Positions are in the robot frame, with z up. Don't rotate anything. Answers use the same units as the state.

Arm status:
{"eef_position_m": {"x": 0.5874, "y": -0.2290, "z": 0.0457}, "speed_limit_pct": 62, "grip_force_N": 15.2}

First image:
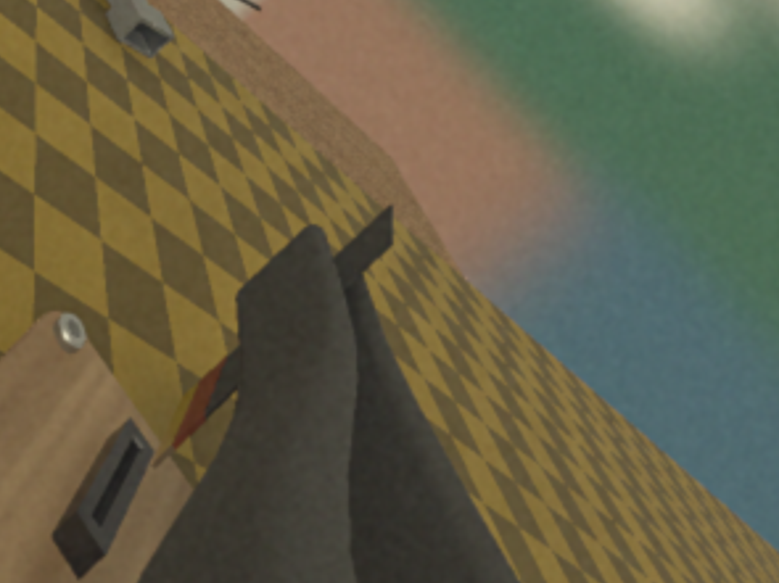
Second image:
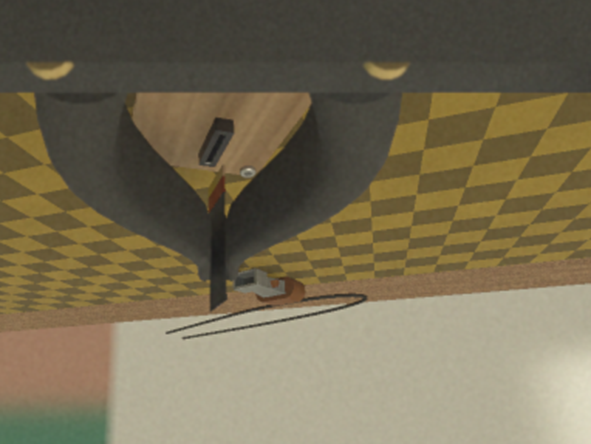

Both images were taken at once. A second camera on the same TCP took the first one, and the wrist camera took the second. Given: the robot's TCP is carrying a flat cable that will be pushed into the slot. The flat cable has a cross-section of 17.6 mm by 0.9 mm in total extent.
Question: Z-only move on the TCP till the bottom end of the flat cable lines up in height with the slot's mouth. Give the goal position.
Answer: {"x": 0.5874, "y": -0.2290, "z": 0.0353}

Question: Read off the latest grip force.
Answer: 15.2 N
